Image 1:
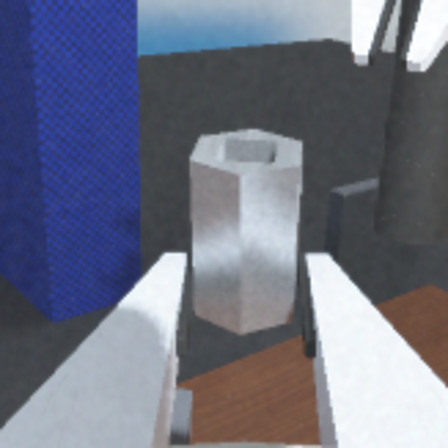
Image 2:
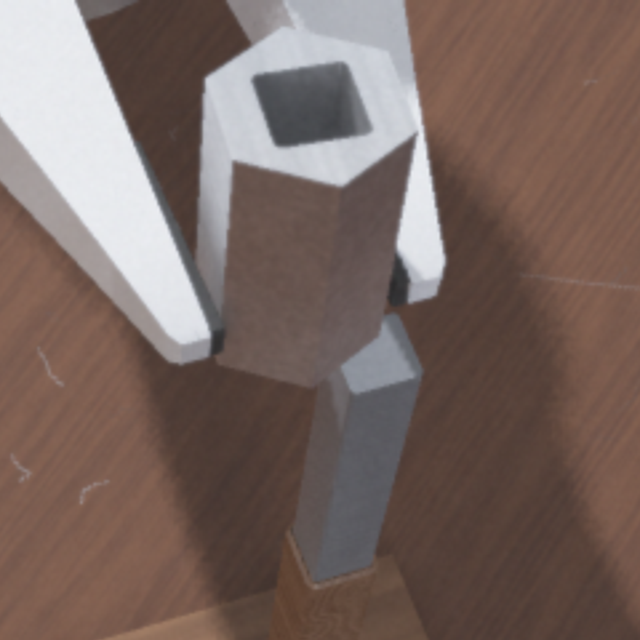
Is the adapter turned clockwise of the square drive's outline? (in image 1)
Yes.
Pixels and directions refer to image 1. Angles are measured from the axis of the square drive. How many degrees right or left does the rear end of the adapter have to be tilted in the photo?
2° right.
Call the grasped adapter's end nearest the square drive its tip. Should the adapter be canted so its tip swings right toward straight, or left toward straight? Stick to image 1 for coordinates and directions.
Left
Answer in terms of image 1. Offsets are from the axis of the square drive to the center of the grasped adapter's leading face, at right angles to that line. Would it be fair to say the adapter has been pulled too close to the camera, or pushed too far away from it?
pushed
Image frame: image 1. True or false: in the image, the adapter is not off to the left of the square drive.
True
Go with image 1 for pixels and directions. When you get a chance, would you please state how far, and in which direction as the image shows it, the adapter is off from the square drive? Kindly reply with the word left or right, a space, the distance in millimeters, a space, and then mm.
right 15.0 mm
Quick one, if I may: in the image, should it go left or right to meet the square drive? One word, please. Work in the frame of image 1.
left
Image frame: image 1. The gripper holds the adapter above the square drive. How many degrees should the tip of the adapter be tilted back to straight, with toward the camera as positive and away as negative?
+5°
